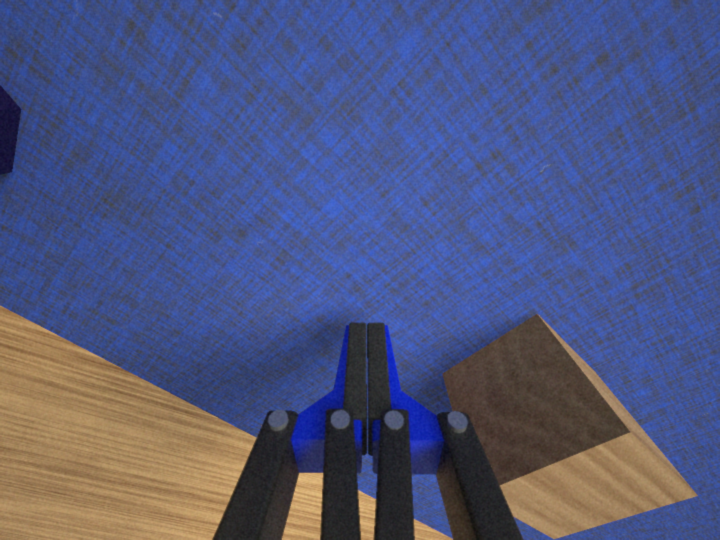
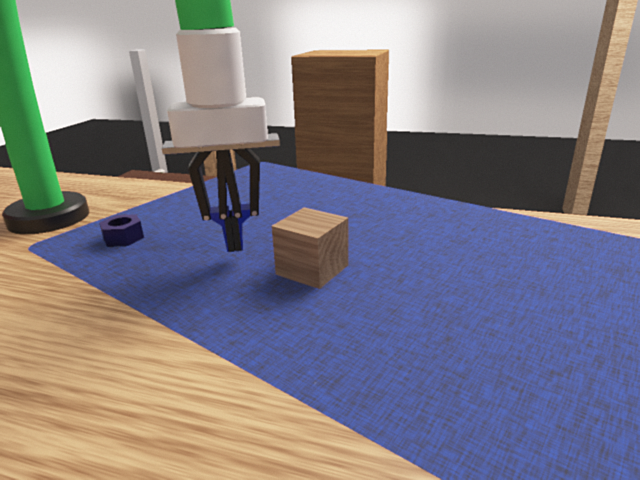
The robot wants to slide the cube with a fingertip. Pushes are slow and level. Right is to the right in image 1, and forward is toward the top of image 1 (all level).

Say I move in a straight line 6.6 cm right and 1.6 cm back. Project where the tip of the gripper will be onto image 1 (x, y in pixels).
(533, 374)

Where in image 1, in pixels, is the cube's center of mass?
(545, 422)

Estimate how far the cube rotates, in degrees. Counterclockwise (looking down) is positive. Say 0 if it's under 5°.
-42

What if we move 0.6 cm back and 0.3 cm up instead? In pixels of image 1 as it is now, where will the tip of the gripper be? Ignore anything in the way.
(366, 359)

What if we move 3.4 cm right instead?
(459, 342)

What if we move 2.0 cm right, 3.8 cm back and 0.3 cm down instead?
(412, 401)
